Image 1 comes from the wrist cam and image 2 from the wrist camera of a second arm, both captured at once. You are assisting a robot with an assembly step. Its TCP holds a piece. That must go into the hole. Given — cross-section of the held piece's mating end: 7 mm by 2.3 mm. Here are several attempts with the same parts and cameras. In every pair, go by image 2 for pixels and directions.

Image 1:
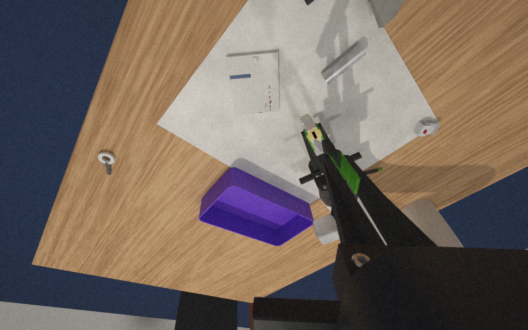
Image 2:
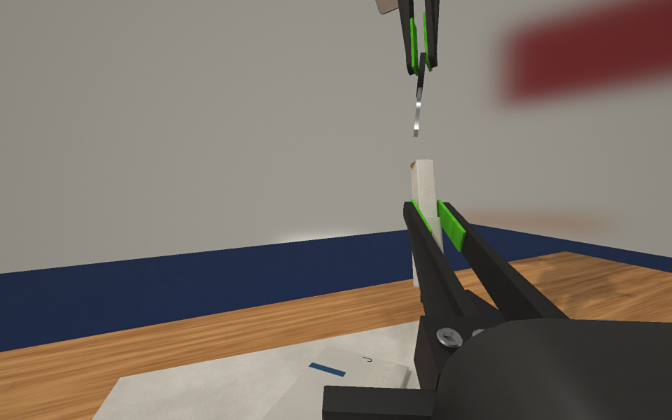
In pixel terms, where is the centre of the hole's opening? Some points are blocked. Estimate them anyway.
(421, 165)

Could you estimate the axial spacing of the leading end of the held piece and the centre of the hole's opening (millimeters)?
19

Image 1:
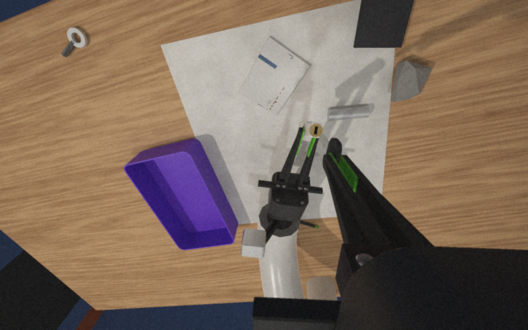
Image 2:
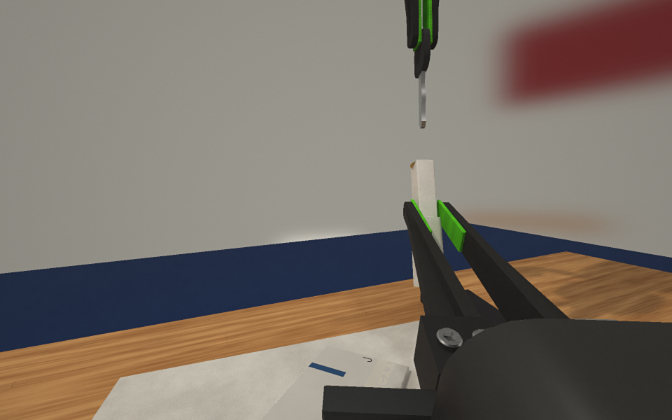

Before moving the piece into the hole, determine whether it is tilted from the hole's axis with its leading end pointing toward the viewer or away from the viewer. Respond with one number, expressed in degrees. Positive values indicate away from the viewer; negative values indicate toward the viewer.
14

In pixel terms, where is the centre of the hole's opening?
(421, 165)

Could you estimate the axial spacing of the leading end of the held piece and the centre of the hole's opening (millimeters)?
21
